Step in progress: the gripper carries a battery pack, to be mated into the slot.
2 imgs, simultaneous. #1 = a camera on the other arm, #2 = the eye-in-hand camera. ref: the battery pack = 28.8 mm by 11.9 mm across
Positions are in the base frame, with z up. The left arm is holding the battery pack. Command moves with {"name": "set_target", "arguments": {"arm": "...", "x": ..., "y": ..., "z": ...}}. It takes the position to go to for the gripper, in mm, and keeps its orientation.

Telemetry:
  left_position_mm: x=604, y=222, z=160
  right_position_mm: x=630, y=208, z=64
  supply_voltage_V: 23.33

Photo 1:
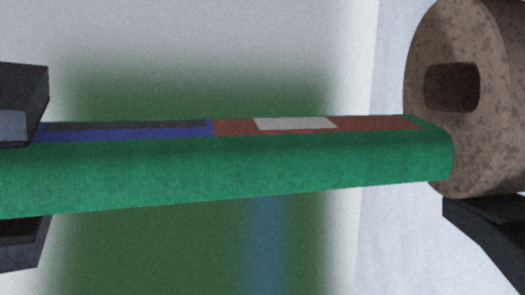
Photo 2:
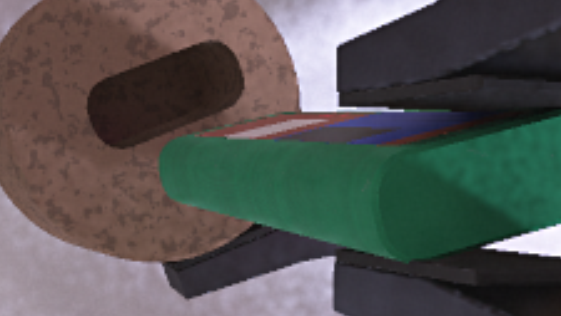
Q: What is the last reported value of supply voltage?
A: 23.33 V
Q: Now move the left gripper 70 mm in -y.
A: {"name": "set_target", "arguments": {"arm": "left", "x": 604, "y": 152, "z": 160}}
